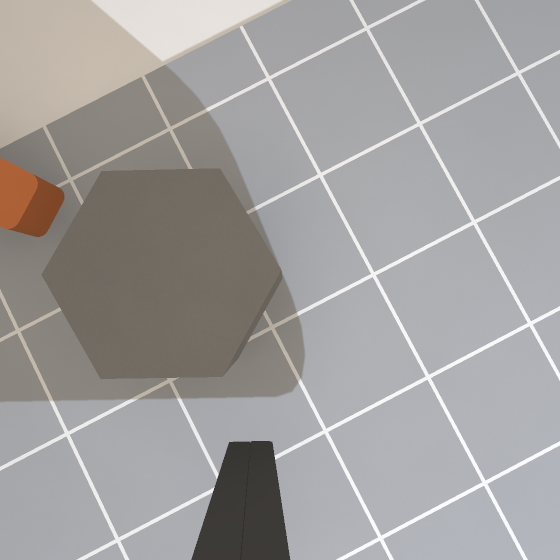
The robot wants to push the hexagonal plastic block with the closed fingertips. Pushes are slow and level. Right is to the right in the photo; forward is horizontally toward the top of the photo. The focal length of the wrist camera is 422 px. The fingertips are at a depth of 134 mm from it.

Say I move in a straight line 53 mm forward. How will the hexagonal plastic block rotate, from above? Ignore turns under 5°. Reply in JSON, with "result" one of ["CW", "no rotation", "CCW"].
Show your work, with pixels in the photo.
The push goes from (251, 445) to (252, 278).
In the photo, it goes mostly up.
The center of mass is at (178, 276).
The push's line passes right of the center of mass.
Pushing up, right of the center of mass, turns it counterclockwise.
Answer: {"result": "CCW"}

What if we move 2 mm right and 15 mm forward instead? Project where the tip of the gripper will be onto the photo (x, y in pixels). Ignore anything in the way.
(258, 399)

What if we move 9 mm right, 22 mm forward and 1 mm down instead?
(278, 375)
